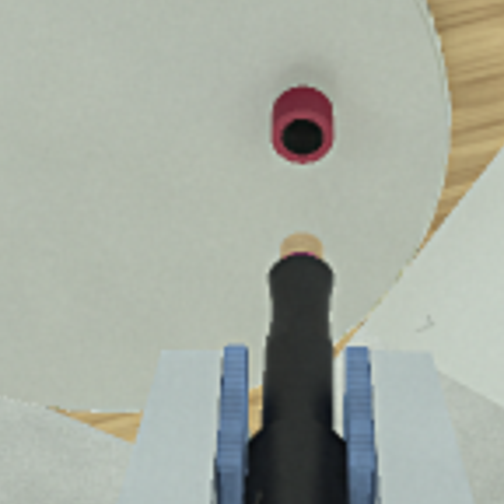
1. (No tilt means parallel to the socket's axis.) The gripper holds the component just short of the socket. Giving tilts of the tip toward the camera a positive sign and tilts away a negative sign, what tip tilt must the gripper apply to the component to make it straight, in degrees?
-5°

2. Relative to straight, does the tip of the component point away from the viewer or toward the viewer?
toward

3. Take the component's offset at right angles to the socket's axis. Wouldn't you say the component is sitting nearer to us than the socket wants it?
Yes

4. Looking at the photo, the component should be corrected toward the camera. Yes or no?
No

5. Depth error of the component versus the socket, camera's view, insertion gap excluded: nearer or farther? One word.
nearer
